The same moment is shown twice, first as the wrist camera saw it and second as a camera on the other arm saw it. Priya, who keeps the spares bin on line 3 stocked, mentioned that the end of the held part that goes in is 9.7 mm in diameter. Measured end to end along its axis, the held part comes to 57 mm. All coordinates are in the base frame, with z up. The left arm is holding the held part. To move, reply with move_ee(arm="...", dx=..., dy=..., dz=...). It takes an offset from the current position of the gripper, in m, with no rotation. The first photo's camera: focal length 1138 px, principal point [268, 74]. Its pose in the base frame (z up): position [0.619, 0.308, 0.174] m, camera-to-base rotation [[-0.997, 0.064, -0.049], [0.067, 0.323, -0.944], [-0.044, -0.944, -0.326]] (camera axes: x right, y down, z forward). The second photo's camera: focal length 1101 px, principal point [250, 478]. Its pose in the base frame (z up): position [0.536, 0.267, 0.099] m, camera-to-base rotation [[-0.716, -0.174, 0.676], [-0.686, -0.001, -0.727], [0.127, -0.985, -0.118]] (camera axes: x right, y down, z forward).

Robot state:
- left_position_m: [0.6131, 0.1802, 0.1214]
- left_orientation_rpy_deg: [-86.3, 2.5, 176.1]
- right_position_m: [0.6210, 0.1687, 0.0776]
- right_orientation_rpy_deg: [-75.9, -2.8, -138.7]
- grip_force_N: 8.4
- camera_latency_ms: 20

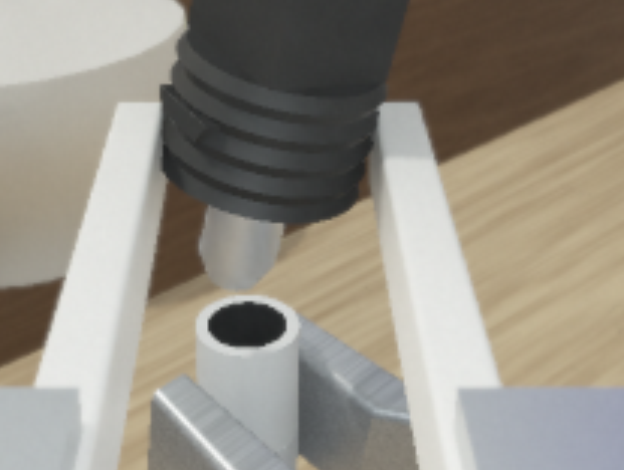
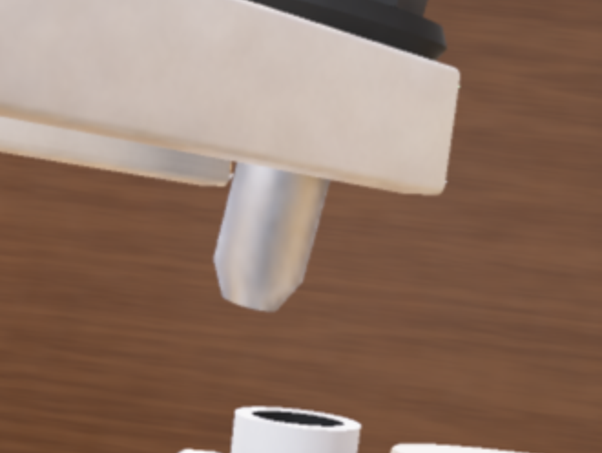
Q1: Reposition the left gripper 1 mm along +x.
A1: move_ee(arm="left", dx=0.0010, dy=0.0000, dz=0.0000)
